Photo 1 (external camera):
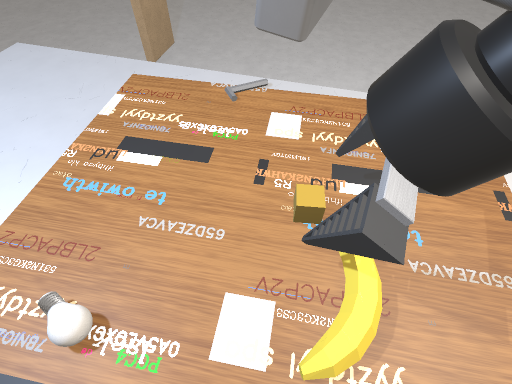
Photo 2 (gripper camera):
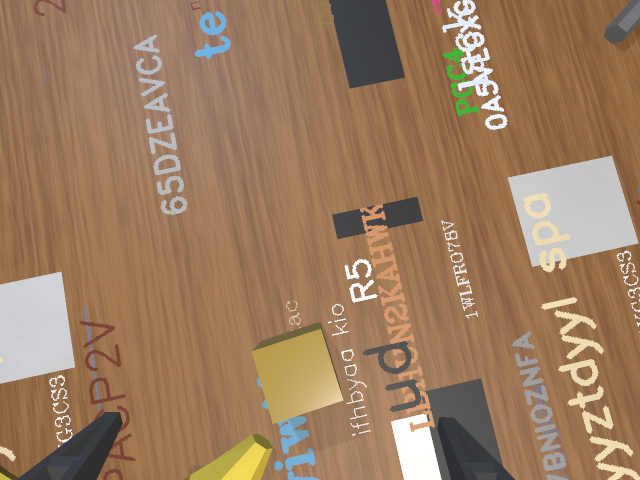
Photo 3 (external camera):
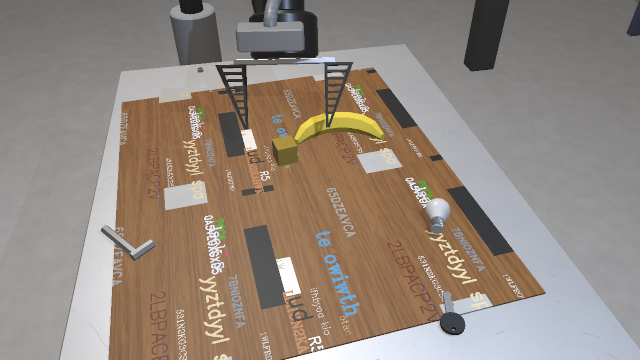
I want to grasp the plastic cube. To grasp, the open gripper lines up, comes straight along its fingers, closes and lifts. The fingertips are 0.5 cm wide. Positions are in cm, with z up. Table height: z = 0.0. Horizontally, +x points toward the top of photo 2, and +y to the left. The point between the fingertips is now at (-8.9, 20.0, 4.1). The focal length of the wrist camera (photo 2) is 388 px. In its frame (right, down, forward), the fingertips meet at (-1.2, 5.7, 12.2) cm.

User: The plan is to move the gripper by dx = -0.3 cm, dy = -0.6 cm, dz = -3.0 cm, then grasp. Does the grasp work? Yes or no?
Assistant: No
